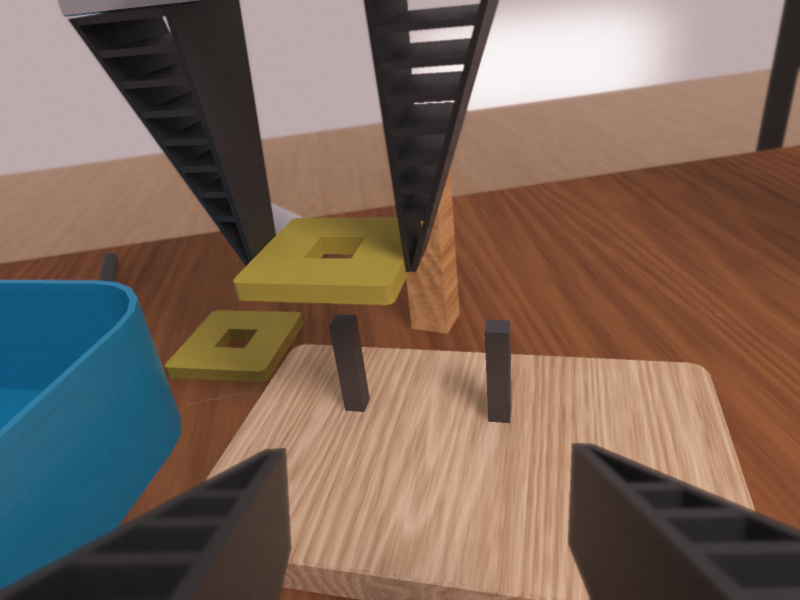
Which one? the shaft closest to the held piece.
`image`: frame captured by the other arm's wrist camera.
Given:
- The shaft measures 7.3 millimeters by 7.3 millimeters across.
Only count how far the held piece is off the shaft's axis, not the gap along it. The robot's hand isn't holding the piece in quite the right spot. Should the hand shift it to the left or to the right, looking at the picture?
It should shift it to the left.

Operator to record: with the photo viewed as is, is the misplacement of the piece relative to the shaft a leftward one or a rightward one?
Rightward
